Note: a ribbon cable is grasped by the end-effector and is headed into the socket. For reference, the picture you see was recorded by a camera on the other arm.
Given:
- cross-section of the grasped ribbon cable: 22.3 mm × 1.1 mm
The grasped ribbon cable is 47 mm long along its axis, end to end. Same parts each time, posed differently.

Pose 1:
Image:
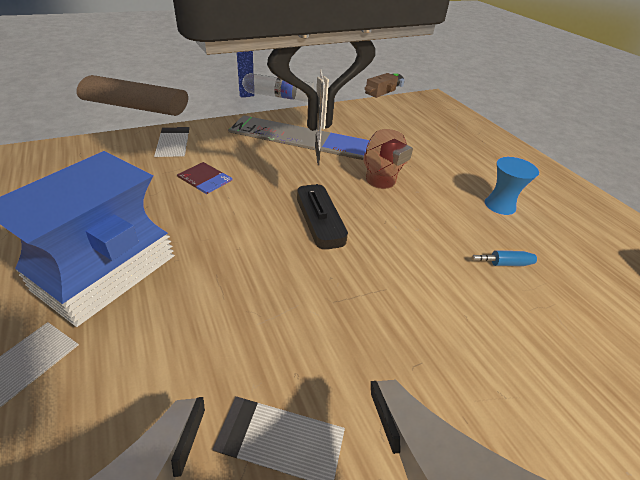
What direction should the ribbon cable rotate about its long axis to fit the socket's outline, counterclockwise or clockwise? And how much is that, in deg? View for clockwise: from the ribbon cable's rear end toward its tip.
counterclockwise, 12 deg
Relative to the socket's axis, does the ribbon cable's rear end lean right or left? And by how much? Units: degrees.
0 deg
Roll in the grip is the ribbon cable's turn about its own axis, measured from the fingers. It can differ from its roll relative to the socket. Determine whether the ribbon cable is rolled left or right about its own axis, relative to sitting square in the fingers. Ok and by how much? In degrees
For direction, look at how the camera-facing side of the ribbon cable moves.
left, 23 deg
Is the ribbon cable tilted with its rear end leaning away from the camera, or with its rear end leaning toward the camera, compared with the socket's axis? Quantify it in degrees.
0 deg
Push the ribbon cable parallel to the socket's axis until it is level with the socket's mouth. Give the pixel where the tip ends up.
(314, 194)

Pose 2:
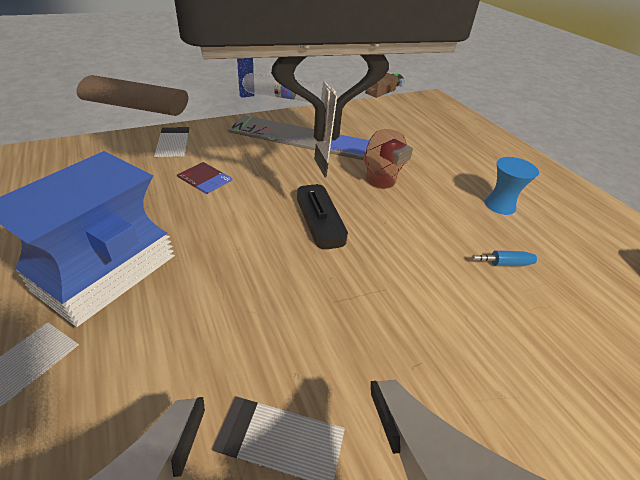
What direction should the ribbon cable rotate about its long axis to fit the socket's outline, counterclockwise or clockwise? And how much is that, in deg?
0 deg
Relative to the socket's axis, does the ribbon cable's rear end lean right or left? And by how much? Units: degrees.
right, 2 deg
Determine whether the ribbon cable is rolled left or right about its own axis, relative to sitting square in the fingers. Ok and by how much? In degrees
0 deg
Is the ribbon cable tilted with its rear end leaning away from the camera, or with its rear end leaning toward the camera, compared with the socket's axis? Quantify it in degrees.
away, 2 deg
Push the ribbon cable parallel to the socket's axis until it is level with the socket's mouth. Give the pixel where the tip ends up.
(317, 203)

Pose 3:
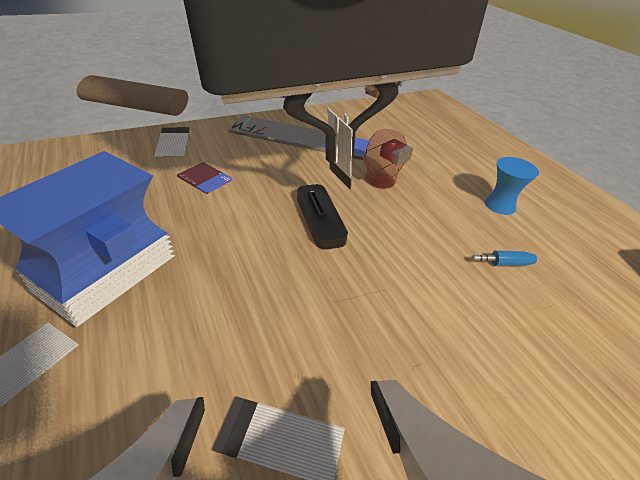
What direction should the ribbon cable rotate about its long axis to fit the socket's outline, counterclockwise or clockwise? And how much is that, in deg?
clockwise, 18 deg
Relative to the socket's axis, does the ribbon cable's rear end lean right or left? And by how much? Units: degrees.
left, 5 deg
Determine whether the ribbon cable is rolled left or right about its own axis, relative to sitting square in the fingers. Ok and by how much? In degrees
right, 18 deg
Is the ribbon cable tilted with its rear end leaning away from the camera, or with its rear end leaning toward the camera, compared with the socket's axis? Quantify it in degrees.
toward, 14 deg
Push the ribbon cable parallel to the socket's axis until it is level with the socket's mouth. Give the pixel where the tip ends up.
(338, 194)

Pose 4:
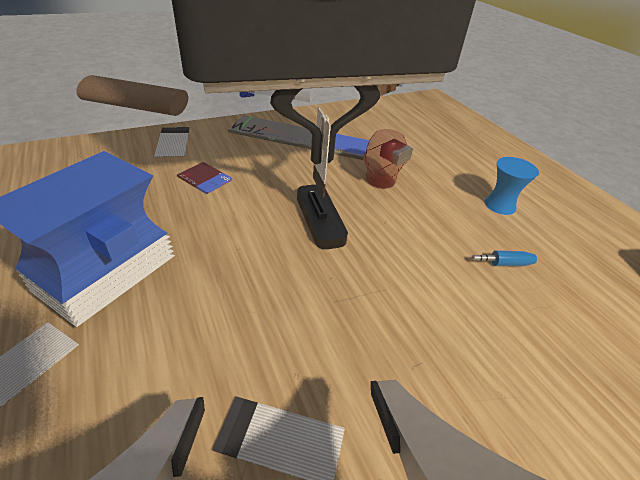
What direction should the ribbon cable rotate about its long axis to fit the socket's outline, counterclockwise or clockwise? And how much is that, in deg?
0 deg
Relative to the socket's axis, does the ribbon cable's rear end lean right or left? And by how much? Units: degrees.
0 deg
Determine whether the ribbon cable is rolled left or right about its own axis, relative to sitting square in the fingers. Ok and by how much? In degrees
0 deg
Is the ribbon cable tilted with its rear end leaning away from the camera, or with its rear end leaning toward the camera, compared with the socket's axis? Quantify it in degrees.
0 deg
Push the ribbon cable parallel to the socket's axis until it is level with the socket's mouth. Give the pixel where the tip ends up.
(317, 201)

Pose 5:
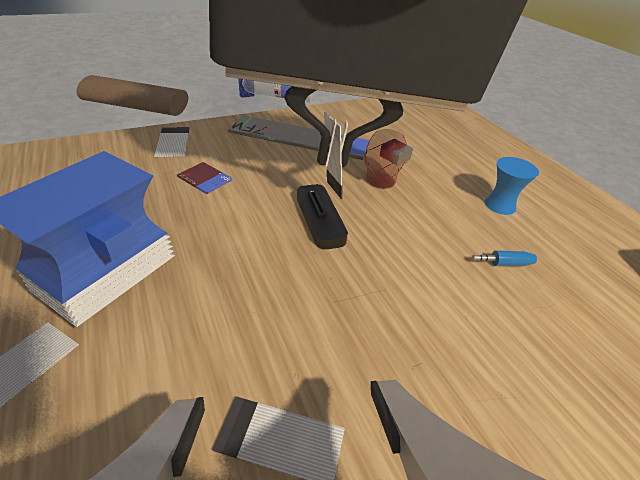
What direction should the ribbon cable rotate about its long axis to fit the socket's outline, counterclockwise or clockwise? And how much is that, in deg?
clockwise, 6 deg
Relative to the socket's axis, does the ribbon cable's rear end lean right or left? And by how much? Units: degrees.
left, 7 deg
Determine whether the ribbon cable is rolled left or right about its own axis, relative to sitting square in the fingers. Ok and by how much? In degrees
right, 18 deg
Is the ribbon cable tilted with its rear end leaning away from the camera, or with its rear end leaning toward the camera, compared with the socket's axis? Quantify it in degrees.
away, 2 deg
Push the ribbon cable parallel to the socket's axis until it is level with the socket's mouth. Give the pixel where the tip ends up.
(333, 200)
